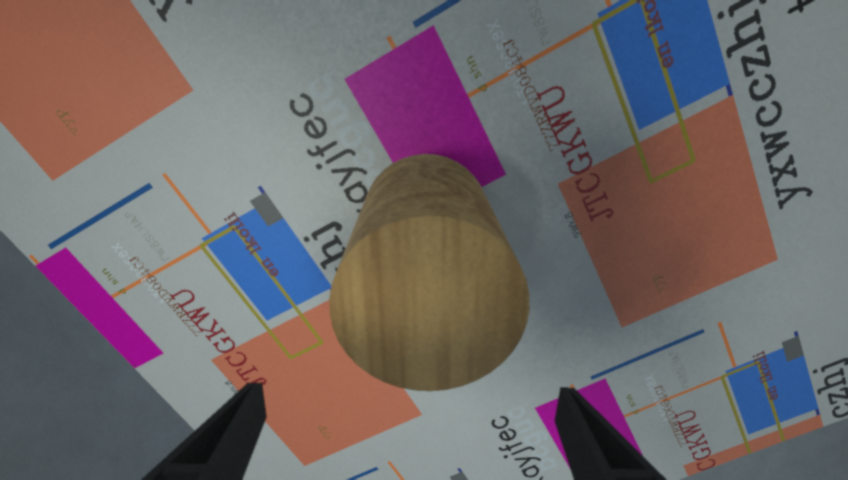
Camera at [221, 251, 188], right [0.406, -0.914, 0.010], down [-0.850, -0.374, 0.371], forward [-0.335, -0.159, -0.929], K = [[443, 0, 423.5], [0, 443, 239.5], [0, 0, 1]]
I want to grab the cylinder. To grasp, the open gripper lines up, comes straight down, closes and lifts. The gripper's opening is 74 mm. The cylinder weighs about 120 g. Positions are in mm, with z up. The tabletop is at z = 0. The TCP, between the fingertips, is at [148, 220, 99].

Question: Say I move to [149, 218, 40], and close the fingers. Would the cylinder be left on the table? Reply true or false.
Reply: false

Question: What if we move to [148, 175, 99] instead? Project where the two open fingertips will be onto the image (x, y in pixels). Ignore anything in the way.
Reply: [428, 453] and [701, 456]

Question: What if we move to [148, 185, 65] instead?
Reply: [399, 362] and [618, 365]

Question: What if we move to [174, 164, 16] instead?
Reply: [473, 258] and [645, 262]

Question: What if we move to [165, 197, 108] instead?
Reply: [372, 403] and [693, 408]

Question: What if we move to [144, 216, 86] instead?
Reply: [291, 382] and [551, 386]

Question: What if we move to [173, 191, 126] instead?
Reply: [408, 453] and [799, 458]

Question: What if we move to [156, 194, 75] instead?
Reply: [381, 352] and [622, 356]

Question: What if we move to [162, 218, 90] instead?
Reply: [299, 339] and [582, 344]
